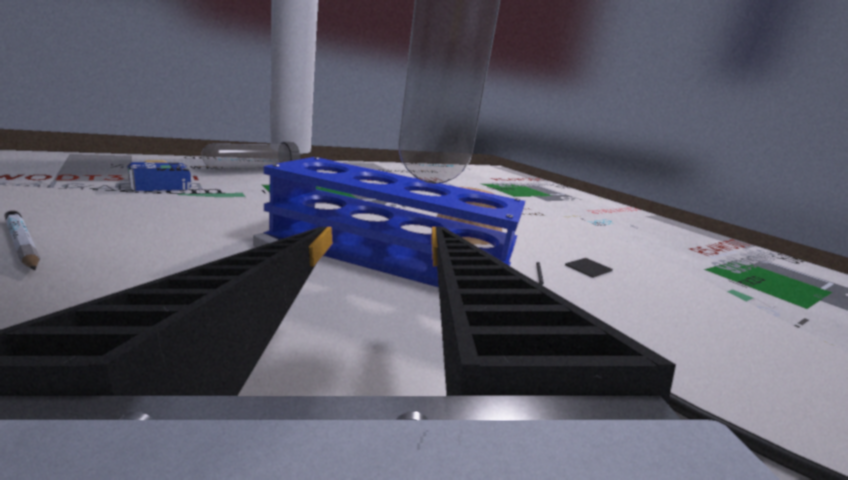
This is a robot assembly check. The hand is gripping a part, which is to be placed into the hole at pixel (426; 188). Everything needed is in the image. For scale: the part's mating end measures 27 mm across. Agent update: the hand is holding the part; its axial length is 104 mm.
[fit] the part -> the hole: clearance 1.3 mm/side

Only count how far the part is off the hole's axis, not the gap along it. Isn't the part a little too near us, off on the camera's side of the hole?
Yes
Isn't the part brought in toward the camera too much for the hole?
Yes
